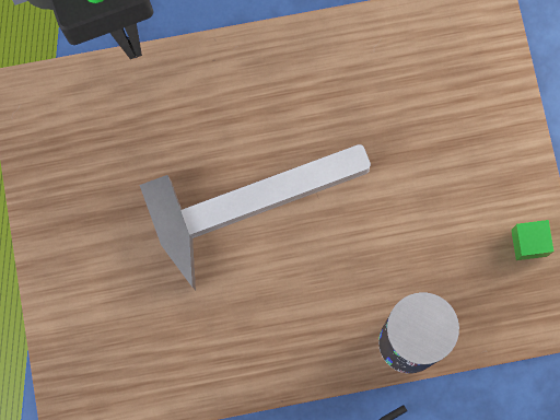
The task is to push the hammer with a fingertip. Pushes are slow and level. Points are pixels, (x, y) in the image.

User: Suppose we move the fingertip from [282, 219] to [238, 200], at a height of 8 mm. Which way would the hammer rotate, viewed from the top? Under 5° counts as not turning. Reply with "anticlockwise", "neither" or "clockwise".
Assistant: anticlockwise
